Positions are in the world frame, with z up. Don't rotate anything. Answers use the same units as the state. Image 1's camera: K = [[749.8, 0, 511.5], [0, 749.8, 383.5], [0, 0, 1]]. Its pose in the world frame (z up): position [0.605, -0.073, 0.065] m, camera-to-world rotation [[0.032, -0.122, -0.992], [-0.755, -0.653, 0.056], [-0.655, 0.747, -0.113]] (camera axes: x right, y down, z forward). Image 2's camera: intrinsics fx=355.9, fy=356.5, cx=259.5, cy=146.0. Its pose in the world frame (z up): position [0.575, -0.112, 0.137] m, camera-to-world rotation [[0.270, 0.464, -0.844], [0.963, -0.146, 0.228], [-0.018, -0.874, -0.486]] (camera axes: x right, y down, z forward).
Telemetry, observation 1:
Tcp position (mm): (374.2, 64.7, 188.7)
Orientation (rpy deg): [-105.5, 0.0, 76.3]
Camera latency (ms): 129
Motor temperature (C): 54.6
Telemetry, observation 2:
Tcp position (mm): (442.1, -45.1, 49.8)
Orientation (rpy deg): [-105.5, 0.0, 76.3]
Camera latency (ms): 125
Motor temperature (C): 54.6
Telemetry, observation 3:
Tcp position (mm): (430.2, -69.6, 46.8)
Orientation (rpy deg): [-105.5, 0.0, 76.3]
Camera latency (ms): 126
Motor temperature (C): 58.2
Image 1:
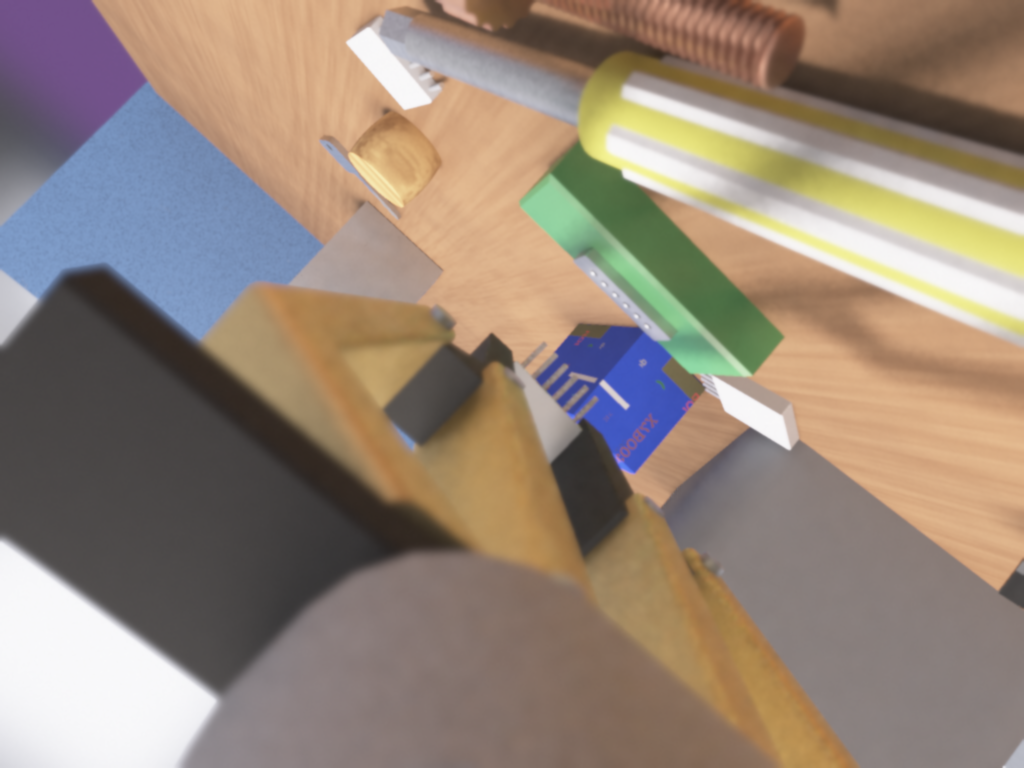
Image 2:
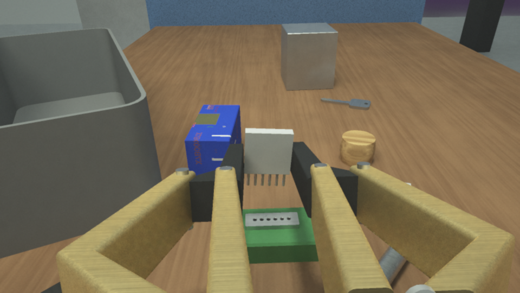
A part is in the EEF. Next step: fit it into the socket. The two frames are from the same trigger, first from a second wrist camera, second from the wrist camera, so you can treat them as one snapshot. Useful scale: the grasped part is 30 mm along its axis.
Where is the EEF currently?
(430.2, -69.6, 46.8)
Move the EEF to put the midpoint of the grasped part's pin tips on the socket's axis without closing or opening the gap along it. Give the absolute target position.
(433.9, -67.6, 46.8)
